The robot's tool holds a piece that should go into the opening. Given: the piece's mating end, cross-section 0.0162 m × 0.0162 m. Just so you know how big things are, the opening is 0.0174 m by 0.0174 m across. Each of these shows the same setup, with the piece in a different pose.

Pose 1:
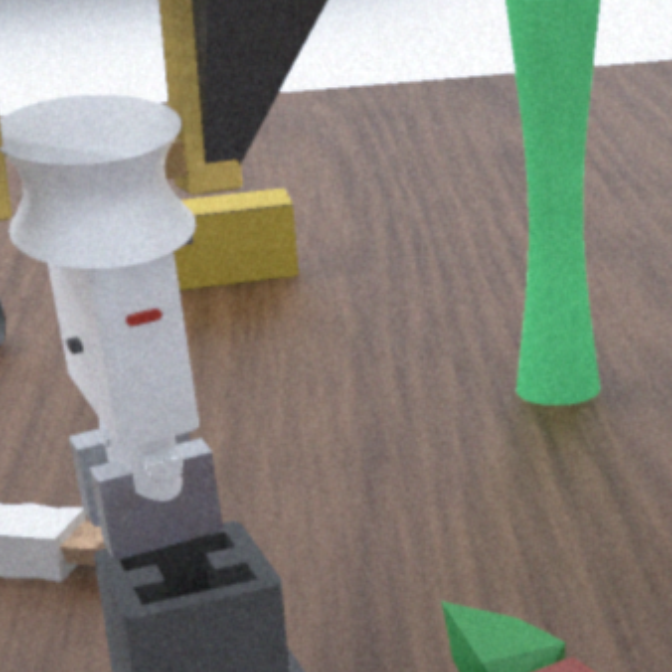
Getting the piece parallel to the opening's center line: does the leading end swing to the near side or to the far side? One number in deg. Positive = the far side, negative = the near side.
-3

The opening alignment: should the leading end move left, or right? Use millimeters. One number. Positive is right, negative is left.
+3.9

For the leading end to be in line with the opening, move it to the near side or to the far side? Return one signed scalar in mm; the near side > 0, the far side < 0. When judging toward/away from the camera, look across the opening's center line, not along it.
-4.2

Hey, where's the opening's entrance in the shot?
(185, 566)

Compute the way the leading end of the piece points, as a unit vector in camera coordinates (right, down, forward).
[0.10, 0.88, 0.47]

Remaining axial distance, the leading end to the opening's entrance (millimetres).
9.9 mm

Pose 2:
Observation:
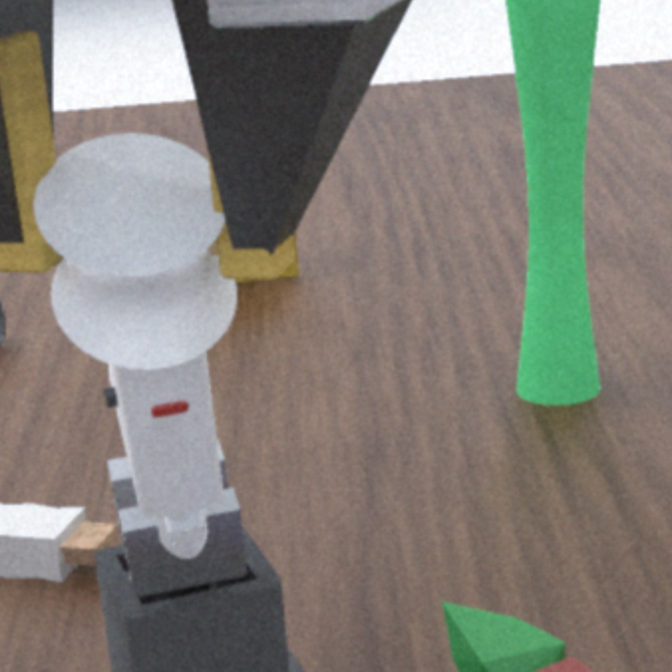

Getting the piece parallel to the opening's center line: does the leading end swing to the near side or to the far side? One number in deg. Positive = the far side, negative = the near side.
-15

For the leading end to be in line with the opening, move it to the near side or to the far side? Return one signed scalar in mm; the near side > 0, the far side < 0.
-4.2

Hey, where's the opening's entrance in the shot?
(185, 566)

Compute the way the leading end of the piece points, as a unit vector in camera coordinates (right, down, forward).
[0.06, 0.77, 0.64]

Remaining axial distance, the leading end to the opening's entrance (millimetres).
4.7 mm
